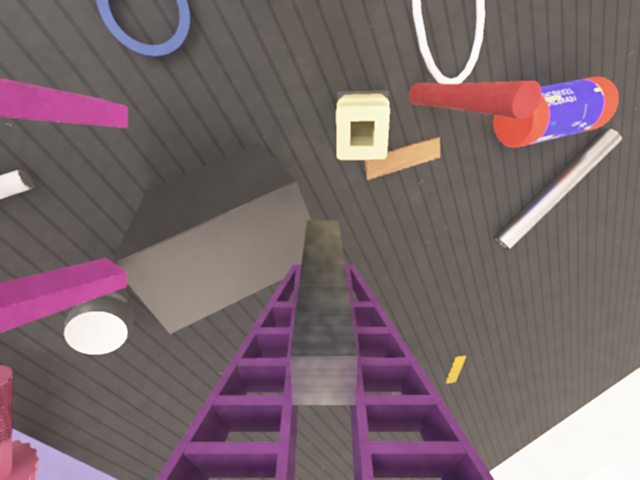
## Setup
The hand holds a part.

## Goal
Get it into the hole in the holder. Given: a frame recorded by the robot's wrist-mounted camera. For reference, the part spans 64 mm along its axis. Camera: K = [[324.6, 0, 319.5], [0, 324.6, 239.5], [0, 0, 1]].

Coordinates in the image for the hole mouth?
(362, 133)
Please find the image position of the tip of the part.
(322, 235)
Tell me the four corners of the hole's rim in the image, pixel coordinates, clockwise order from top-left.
(349, 120), (375, 120), (374, 146), (349, 146)
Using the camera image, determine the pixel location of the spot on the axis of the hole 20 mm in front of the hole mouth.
(362, 141)
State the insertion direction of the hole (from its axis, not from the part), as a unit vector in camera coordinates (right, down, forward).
[0.11, -0.45, 0.89]
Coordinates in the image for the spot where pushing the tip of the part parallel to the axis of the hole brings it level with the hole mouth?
(336, 180)
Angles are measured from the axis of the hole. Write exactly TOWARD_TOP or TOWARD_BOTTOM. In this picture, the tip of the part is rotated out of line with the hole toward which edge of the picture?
TOWARD_BOTTOM
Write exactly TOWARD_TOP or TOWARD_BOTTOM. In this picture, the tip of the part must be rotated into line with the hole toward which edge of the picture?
TOWARD_TOP
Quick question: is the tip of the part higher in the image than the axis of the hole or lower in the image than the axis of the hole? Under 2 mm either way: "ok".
lower
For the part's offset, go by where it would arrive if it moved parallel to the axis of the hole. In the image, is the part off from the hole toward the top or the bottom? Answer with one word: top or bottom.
bottom
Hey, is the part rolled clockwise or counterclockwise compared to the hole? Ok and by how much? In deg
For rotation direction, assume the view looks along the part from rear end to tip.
clockwise, 1°
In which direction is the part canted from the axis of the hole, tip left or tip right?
left
